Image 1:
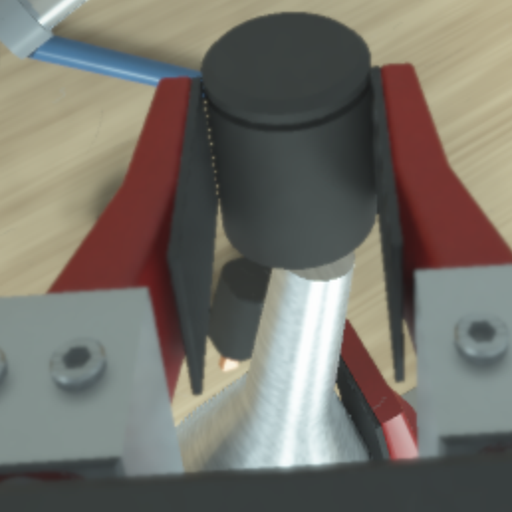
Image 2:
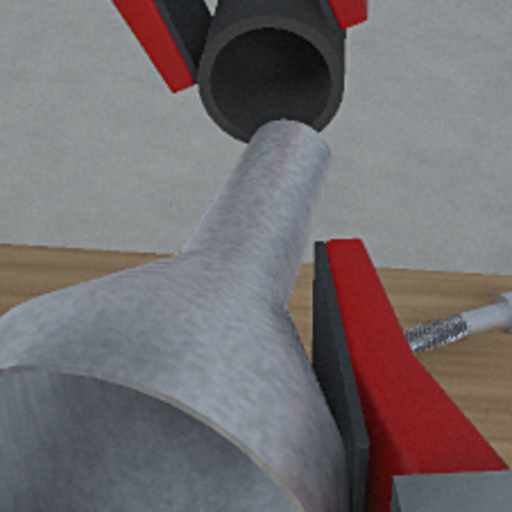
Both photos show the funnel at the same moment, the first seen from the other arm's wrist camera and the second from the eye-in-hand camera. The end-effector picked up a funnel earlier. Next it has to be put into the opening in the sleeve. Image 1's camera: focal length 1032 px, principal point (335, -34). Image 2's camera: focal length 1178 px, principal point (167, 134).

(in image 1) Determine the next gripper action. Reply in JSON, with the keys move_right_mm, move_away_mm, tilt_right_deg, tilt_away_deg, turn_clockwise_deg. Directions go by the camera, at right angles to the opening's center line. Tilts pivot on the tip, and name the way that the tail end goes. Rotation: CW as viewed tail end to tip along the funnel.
{"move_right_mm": -1.8, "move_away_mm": -5.1, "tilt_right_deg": 12, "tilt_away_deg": 1, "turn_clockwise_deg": 0}
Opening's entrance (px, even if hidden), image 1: (299, 211)
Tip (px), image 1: (316, 252)
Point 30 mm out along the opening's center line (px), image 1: (313, 362)
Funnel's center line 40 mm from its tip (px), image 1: (280, 434)
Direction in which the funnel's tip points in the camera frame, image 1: [0.15, -0.87, -0.47]
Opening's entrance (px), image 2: (270, 83)
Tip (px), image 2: (290, 156)
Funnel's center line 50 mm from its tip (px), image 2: (162, 428)
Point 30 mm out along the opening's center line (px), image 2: (252, 196)
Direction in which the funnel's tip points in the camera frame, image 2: [0.33, -0.51, 0.79]
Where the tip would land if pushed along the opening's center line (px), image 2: (295, 110)
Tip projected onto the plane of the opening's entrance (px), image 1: (310, 183)
